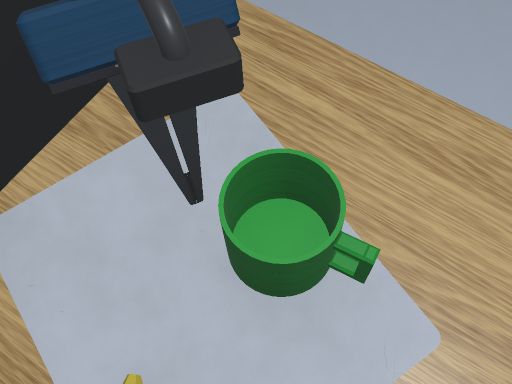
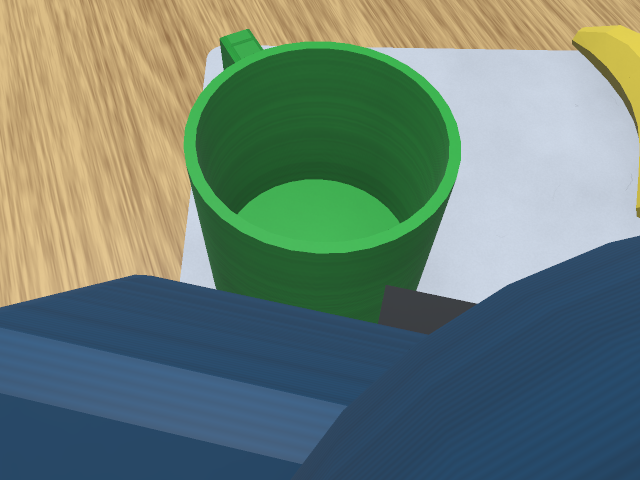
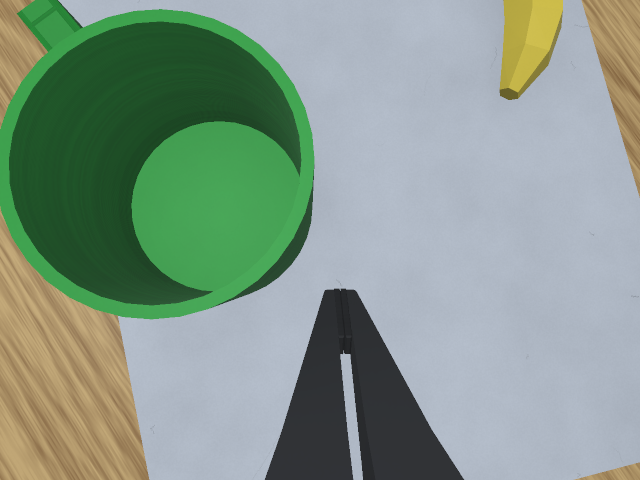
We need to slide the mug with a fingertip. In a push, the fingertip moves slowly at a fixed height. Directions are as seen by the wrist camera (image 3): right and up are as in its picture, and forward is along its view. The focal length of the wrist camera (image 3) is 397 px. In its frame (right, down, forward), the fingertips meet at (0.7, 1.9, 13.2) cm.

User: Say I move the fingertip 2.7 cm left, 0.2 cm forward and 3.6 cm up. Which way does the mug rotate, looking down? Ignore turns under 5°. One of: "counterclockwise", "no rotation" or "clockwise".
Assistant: counterclockwise

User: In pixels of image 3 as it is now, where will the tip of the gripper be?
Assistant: (258, 189)
